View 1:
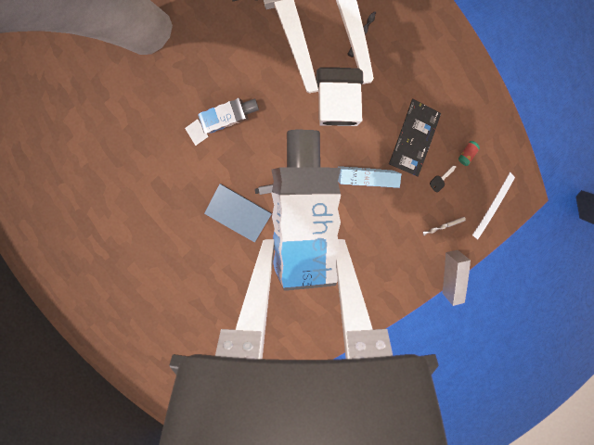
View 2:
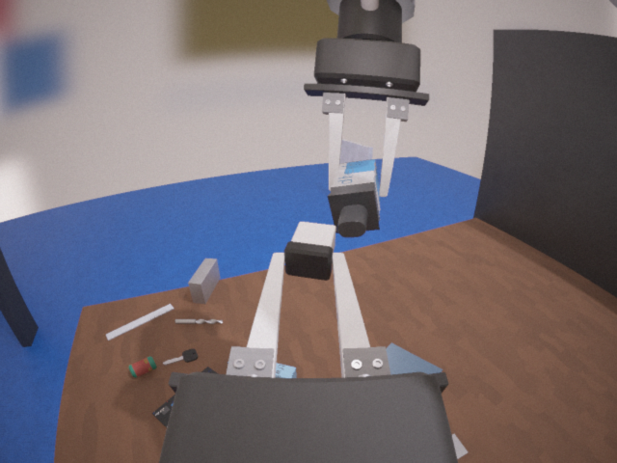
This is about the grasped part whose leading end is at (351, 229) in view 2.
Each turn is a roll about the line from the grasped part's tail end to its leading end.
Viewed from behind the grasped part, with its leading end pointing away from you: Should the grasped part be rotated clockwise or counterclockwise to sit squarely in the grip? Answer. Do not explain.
counterclockwise
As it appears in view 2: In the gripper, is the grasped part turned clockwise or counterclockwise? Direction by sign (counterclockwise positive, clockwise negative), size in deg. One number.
+14
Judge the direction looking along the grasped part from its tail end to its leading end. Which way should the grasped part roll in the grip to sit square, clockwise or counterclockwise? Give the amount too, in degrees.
14 deg counterclockwise
